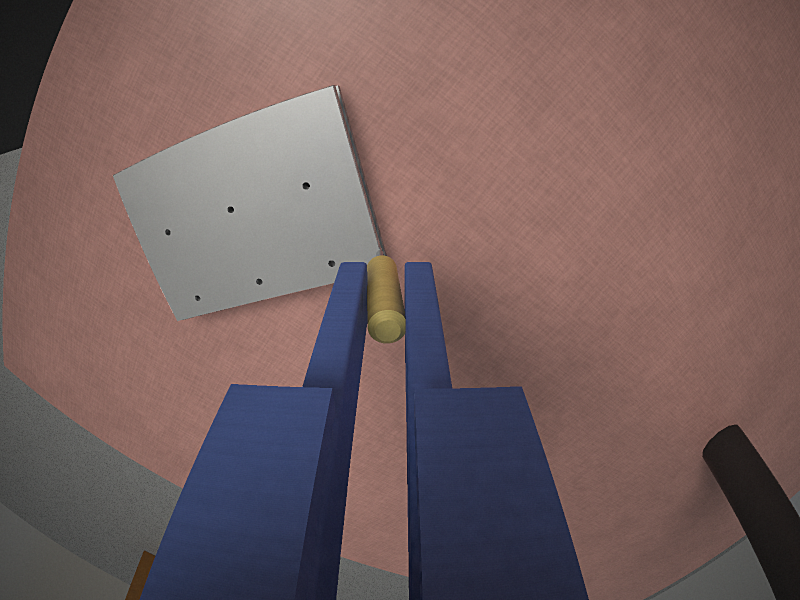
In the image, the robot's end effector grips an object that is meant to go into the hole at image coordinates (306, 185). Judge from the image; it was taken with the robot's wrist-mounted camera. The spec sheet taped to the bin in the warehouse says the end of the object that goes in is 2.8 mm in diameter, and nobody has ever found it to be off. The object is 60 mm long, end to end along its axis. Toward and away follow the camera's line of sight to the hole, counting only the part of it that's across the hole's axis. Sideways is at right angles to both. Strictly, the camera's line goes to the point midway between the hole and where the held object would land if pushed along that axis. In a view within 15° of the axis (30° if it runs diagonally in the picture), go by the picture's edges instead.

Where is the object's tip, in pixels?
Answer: (379, 249)

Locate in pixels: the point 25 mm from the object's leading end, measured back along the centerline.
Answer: (382, 275)

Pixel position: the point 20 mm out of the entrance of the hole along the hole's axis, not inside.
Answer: (295, 197)

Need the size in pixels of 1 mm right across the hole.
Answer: 2.3

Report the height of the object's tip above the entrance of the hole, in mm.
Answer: 19 mm

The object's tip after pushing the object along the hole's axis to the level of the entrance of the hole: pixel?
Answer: (381, 233)

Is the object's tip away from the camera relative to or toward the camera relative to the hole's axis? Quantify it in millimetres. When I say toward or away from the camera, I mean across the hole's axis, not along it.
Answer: Away, 6 mm

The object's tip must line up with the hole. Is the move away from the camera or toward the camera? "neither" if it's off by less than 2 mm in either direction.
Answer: Toward

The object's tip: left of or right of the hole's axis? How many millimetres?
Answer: Right, 39 mm

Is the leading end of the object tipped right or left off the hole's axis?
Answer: Left

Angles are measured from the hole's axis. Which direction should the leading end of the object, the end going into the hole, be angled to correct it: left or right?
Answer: right
